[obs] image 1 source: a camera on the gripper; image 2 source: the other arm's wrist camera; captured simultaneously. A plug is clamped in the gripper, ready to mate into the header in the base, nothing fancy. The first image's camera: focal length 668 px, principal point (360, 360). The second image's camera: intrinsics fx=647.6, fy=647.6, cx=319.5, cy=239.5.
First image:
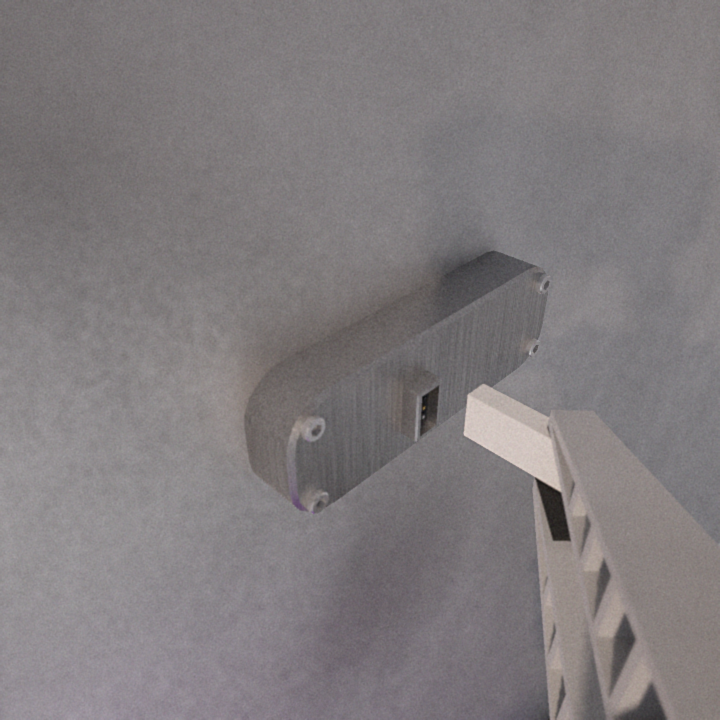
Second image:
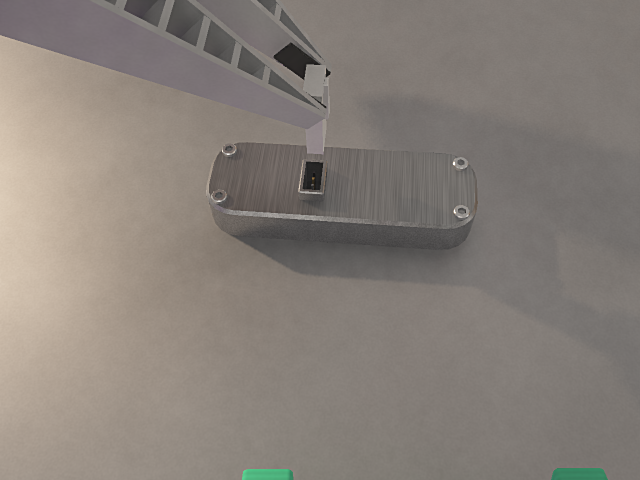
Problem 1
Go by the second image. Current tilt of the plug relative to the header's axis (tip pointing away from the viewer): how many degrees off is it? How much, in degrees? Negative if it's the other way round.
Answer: 0
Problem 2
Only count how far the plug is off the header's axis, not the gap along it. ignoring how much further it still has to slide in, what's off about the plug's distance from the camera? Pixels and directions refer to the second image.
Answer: it's too far
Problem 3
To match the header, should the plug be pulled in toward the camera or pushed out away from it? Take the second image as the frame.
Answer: Pulled in
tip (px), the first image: (472, 409)
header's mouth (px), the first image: (429, 411)
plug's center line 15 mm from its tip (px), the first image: (536, 444)
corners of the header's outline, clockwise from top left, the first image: (422, 396), (439, 384), (436, 424), (419, 436)
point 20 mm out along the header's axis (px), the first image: (506, 456)
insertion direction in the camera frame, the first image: [-0.71, -0.40, 0.58]
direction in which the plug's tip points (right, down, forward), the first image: [-0.71, -0.40, 0.58]
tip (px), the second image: (316, 141)
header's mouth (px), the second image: (313, 175)
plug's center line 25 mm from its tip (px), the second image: (314, 82)
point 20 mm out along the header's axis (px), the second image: (310, 134)
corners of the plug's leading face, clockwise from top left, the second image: (310, 128), (326, 128), (323, 154), (307, 154)
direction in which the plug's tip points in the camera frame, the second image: [0.02, 0.52, 0.85]
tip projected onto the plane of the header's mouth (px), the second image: (317, 161)
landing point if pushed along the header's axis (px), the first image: (433, 387)
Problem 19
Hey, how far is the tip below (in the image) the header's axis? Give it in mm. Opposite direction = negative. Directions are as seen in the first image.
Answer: -4.8
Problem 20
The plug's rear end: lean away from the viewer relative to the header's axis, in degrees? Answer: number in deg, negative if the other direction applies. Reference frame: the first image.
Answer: 0
